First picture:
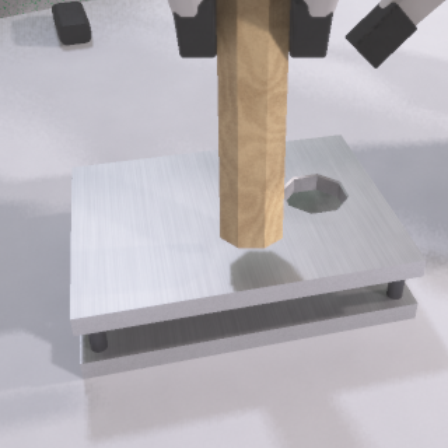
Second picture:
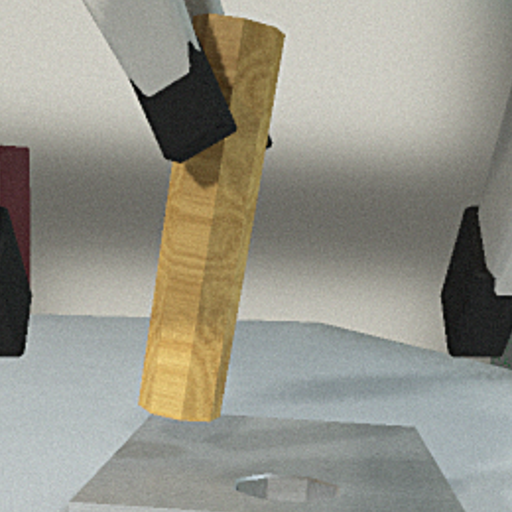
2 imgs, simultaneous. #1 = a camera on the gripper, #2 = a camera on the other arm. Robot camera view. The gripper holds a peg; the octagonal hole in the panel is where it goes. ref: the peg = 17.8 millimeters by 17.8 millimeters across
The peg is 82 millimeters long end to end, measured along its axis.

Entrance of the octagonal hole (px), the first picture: (314, 192)
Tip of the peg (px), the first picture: (251, 231)
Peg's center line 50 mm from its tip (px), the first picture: (252, 65)
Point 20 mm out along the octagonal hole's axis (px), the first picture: (317, 142)
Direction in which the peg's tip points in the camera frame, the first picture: [-0.01, 0.90, 0.43]
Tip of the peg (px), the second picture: (179, 410)
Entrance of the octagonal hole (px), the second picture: (286, 487)
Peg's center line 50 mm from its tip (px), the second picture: (214, 187)
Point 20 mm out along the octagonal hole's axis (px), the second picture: (293, 390)
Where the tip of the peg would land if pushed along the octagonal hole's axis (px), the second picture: (177, 450)
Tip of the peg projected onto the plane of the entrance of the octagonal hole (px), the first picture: (251, 255)

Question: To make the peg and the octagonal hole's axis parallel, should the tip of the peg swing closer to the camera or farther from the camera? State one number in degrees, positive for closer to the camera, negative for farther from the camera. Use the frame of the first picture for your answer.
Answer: -7.4

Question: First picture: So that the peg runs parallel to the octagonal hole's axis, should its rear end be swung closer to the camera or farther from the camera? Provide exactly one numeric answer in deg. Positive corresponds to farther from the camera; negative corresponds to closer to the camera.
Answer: -7.4

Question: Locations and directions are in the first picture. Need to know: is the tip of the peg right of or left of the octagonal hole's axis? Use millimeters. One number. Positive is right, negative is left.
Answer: -19.4

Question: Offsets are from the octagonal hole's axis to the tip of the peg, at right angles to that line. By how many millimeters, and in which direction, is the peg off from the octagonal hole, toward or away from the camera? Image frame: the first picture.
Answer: 33.3 mm toward the camera

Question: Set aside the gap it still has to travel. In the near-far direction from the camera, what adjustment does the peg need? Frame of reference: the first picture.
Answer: Move it farther from the camera.
